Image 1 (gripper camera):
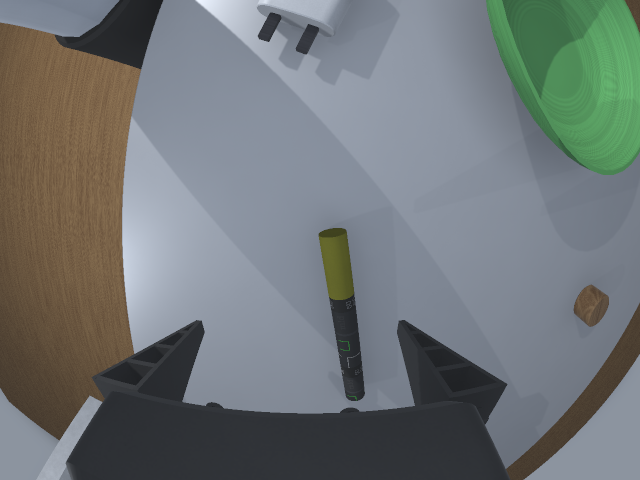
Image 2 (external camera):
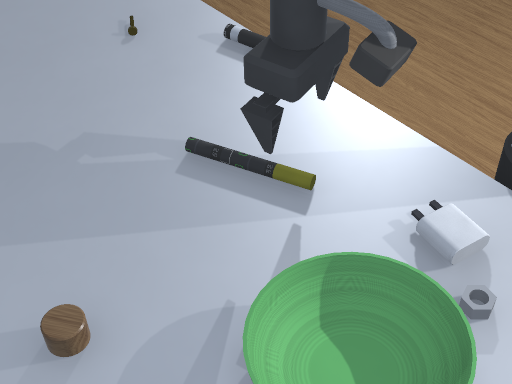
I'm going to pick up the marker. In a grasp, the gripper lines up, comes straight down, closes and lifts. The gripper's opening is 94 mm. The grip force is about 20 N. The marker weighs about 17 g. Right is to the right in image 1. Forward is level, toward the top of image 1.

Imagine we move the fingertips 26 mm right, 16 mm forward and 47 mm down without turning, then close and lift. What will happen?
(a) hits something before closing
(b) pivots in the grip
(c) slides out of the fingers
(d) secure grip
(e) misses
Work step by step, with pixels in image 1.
Open fingertips: (267, 258) and (421, 255)
Their height above the table: 8 mm
Way in: clear.
The fingers overlap it by 8 mm from their tips.
Width at the pads: 16 mm
Once gripped, the pads press on it about 5° from head-on.
Weight: about 17 g
Center of mass: (346, 329), 54 mm horizontally from the middle of where it's gripped
The pads can hold that.
Answer: d

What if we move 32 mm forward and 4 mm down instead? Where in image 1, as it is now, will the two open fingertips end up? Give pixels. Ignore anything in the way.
(194, 264) and (404, 262)

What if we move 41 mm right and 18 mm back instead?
(287, 357) and (462, 345)

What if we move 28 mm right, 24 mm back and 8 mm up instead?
(261, 376) and (445, 367)
